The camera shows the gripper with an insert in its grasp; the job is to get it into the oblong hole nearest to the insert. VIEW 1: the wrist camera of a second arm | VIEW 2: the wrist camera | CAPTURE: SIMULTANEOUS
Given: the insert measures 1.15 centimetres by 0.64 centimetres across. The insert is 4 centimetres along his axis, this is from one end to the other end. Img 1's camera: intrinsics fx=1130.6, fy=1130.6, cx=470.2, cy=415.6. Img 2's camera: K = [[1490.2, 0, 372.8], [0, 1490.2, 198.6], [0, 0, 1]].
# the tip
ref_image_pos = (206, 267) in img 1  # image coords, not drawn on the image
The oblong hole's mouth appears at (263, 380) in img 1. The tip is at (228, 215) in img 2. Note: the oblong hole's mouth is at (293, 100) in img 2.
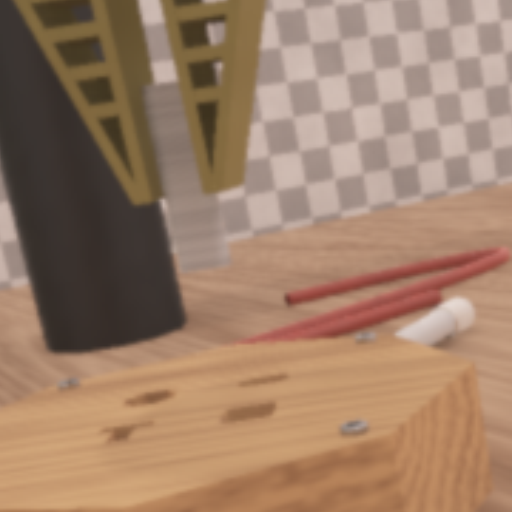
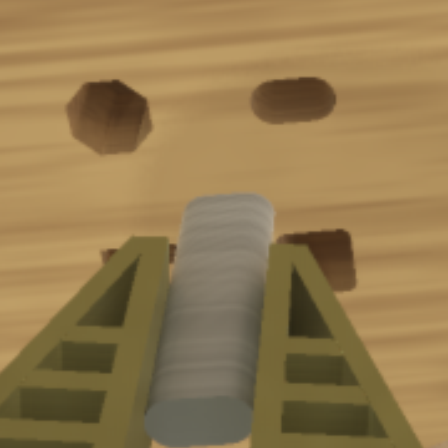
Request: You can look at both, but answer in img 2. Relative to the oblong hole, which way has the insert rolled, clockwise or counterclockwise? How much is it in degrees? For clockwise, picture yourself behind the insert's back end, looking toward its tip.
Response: 1° clockwise

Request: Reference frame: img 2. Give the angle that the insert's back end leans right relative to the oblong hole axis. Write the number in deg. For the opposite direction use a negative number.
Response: 0

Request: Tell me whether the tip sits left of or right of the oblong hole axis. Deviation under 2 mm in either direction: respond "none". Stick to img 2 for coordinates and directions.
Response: Left

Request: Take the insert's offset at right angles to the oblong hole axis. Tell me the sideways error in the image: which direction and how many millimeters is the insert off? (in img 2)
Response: Left, 7 mm

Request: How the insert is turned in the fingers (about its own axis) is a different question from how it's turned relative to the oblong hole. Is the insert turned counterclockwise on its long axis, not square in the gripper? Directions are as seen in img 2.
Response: Yes

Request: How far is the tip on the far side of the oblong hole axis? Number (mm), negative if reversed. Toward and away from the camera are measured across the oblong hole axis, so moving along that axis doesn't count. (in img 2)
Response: 3
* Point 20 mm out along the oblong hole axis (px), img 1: (245, 295)
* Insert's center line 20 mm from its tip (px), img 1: (187, 177)
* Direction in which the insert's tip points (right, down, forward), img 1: [0.14, 0.95, 0.28]
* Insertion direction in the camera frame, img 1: [0.14, 0.95, 0.28]
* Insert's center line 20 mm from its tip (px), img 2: (215, 309)
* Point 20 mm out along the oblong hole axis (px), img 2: (287, 172)
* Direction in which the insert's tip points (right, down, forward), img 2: [-0.01, -0.52, 0.85]
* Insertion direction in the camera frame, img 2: [-0.01, -0.52, 0.85]
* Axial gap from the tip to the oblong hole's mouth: 28 mm
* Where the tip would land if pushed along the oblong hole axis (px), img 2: (243, 112)
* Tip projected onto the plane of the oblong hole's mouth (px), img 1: (231, 386)
